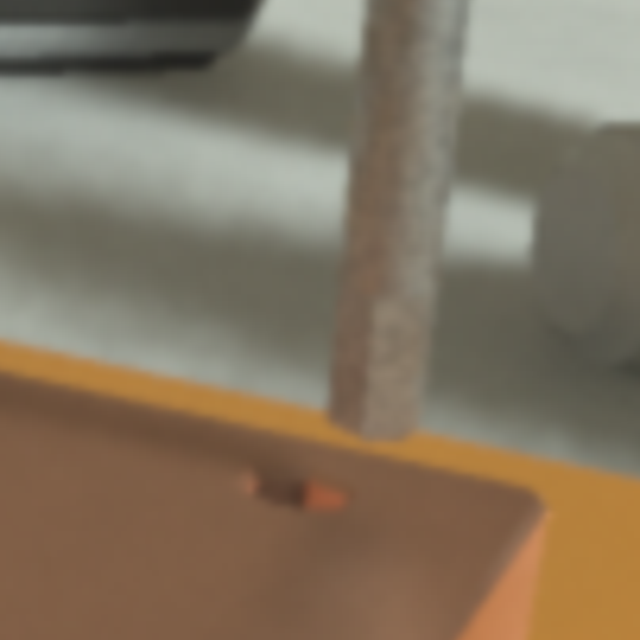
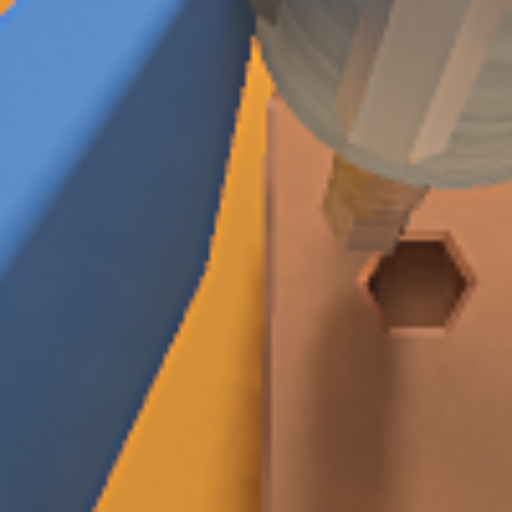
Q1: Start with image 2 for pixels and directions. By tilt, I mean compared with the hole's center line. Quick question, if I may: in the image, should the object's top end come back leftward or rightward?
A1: It should come back 5° leftward.

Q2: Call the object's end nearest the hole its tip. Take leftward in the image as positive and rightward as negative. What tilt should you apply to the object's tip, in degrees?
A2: -5°

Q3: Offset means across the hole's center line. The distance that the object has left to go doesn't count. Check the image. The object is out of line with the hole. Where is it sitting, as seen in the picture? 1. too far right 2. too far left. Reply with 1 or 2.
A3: 2

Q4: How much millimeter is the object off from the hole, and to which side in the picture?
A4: 3.6 mm to the left

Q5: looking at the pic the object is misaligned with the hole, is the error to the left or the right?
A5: to the left

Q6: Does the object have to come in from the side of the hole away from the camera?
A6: Yes
